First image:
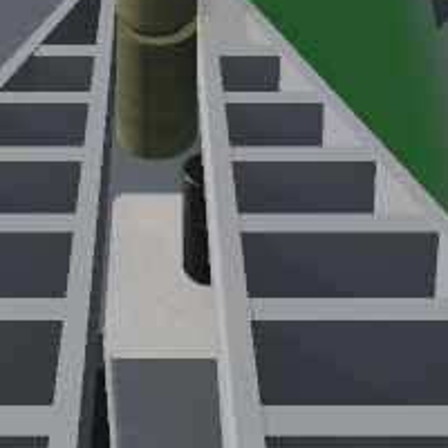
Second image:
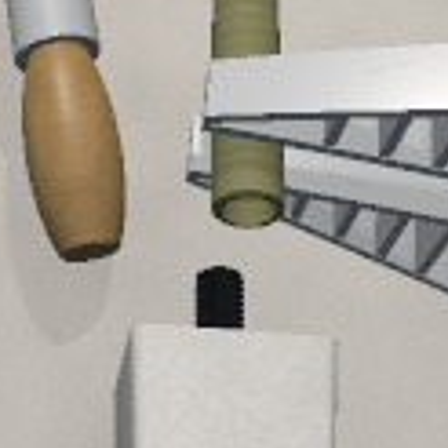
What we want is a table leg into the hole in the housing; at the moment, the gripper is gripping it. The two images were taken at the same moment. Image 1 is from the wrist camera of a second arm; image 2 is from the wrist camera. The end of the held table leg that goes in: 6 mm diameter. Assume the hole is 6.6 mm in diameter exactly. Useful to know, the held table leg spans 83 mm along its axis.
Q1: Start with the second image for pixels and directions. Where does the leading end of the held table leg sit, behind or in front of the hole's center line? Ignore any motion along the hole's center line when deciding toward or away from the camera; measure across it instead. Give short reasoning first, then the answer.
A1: The second image: tip at [219, 276], hole at [248, 211]
The first image: tip at [208, 168], hole at [156, 134]
Let g be the gap along the axis, d the offset away from the second image's camera, and s the offset to the right in the second image
s ≈ -3.6 mm
In the second image it looks 7.9 mm out along the axis: 0.86 g + 0.51 d + 0.01 s = 7.9
In the first image it looks 5.9 mm across the axis (right is positive): 0.98 d - 0.19 s = 5.9
Solving: g = 6.1 mm, d = 5.3 mm
Final answer: behind
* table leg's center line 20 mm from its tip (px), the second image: [219, 432]
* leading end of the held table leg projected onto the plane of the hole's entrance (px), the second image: [219, 233]
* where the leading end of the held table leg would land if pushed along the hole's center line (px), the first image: [208, 120]
